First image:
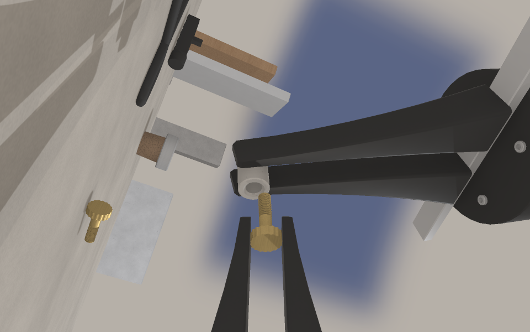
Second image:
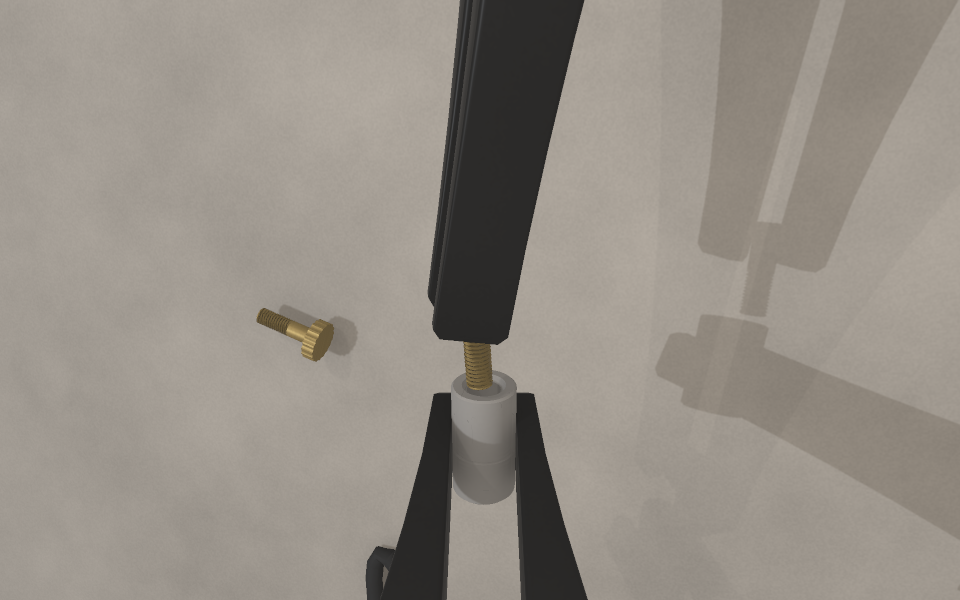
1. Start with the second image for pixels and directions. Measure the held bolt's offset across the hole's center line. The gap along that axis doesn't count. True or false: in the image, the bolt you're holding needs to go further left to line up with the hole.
False
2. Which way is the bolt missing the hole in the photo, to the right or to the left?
It's missing it to the left.
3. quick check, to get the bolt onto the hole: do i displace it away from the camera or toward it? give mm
away from the camera, 4.1 mm
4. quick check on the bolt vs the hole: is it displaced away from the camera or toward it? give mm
toward the camera, 4.1 mm
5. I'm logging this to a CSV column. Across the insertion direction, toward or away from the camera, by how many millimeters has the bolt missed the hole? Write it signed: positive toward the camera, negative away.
4.1
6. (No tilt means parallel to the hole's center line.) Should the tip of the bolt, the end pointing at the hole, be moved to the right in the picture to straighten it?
No
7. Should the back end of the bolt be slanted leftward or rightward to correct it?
It should be slanted rightward.
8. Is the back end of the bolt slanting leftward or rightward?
It slants leftward.
